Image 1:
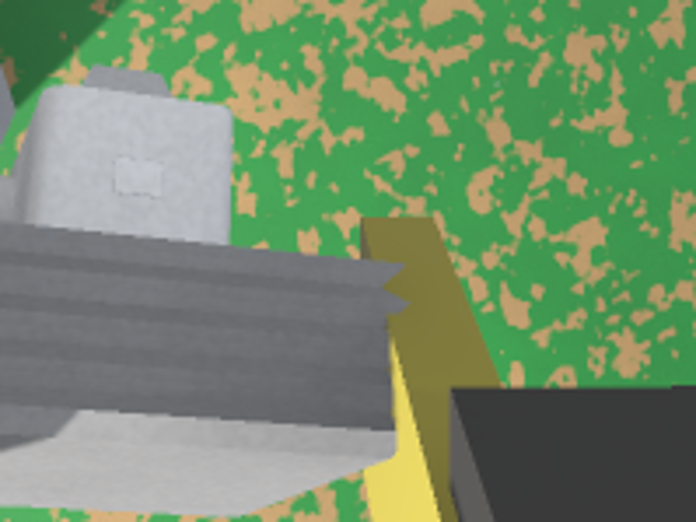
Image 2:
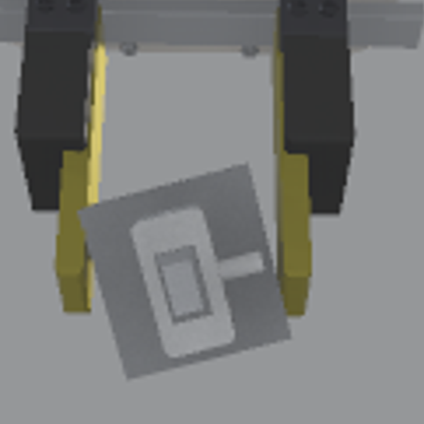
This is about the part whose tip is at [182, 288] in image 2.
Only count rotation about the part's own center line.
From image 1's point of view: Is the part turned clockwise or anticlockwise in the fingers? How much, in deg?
Clockwise, 15°
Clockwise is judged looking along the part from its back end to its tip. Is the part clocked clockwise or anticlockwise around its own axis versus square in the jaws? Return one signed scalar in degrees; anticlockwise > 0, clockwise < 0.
-15
